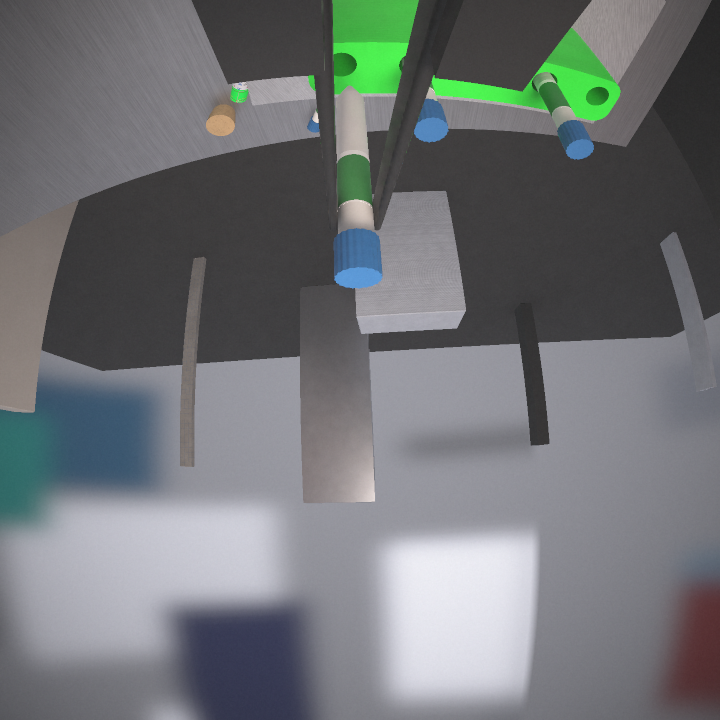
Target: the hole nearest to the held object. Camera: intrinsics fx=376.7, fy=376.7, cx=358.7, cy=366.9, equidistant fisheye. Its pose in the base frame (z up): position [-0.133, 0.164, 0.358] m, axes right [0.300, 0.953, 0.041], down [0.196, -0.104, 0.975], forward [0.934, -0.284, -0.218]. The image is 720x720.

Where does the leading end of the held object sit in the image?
[349, 88]
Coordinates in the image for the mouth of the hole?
[341, 64]
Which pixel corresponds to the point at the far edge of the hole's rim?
[341, 76]
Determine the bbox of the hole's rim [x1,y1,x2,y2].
[325, 52, 356, 76]
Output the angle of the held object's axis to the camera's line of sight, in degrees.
35
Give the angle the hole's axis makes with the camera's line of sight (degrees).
31
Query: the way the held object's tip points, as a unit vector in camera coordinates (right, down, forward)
[-0.04, -0.98, 0.22]
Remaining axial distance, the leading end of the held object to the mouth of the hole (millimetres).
31.0 mm
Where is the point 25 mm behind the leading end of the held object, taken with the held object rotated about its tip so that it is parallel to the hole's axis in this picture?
[351, 119]
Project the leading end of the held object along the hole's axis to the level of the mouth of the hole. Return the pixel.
[348, 57]
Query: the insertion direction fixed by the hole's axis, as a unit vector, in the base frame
[0.00, 0.00, -1.00]
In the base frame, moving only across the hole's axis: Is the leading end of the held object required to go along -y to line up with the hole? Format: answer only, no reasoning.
Yes
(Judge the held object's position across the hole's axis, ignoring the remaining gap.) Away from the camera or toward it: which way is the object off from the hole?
toward
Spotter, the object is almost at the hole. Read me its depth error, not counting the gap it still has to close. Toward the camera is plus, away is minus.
+4.7 mm
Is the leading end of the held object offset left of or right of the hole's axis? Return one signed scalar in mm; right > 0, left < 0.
3.6
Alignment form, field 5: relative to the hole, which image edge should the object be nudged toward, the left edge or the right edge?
Left edge
